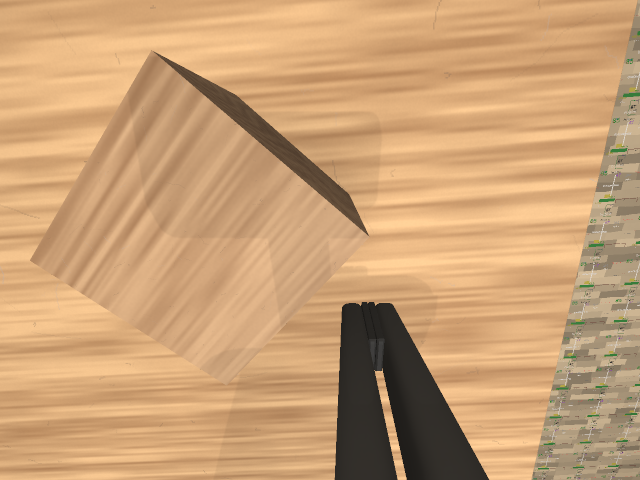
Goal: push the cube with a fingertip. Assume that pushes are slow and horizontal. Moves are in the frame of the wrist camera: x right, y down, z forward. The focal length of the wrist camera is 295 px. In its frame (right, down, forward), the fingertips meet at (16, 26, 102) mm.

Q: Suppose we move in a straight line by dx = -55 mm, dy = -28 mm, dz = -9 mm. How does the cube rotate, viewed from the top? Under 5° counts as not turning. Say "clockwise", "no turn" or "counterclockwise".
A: clockwise
